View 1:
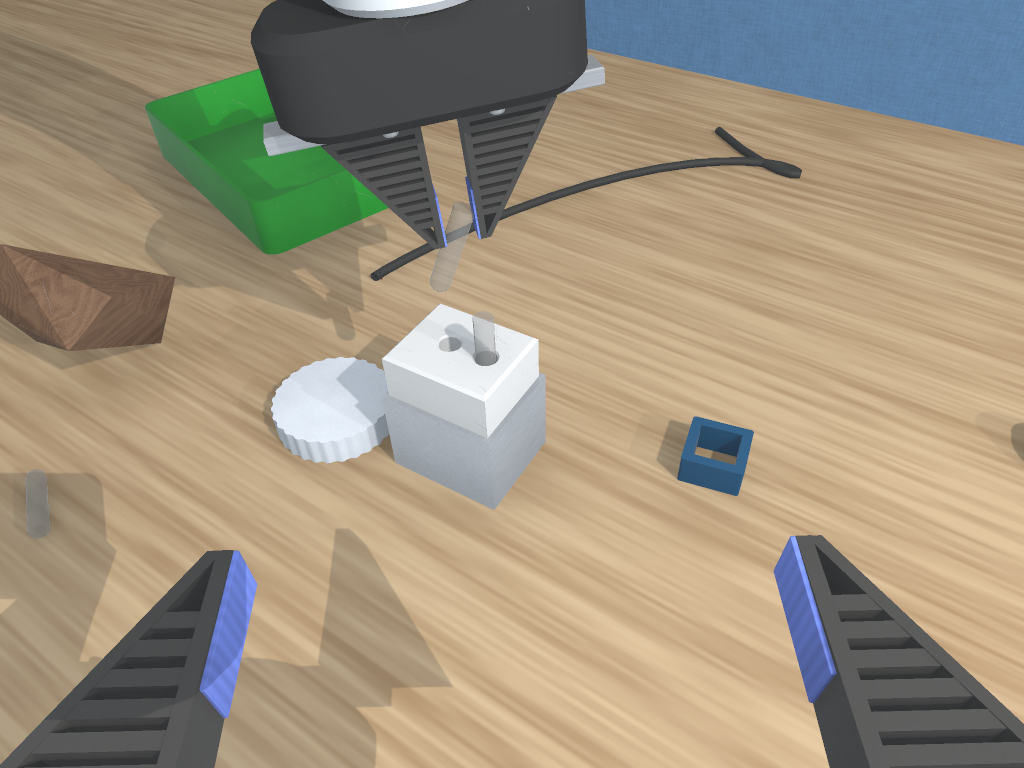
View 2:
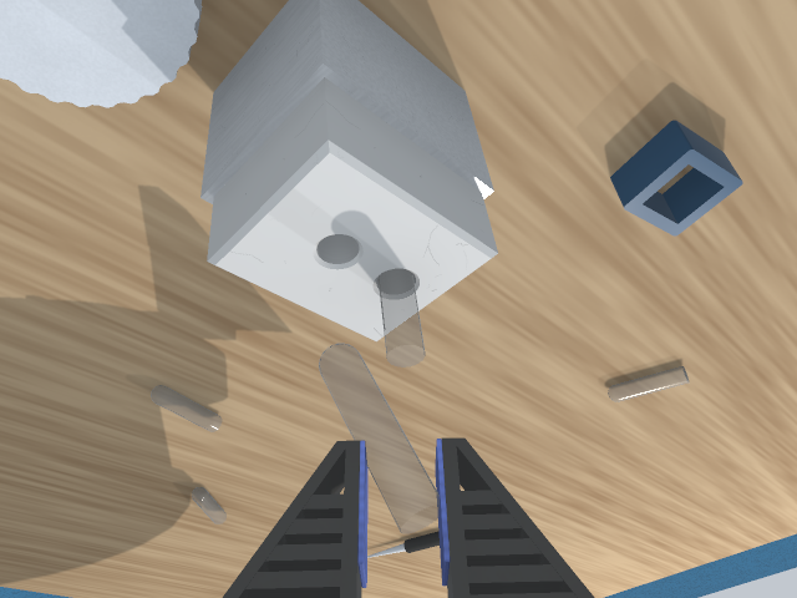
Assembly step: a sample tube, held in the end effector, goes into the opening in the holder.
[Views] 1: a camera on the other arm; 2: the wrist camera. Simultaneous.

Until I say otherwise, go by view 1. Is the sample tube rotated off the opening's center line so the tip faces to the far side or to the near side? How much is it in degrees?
1.0° to the near side
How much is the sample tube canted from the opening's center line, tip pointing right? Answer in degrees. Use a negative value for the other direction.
-20.7
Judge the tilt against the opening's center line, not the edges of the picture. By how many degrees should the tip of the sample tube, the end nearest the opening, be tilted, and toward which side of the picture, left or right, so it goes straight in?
20.7° to the right
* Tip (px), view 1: (437, 289)
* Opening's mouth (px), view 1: (449, 342)
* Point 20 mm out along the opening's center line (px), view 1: (445, 305)
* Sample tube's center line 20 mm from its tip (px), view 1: (451, 247)
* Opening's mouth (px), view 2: (338, 252)
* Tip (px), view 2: (332, 349)
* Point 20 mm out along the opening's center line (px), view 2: (342, 323)
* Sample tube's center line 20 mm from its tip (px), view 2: (376, 432)
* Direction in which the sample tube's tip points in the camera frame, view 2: [-0.45, -0.69, 0.56]
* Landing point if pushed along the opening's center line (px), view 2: (327, 248)
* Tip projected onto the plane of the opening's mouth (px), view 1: (444, 341)
